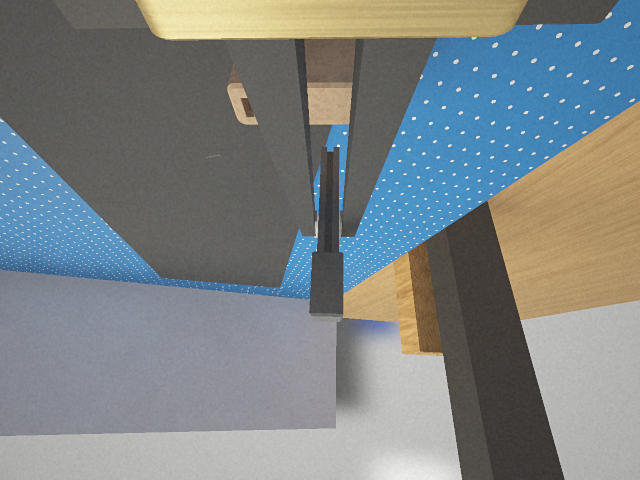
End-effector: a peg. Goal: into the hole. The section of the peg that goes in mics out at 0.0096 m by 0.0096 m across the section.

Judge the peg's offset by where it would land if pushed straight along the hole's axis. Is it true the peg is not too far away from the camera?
No

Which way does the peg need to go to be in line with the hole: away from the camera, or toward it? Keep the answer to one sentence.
It needs to go toward the camera.

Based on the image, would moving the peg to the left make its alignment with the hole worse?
No

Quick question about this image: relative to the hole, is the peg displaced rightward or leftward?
It's displaced rightward.
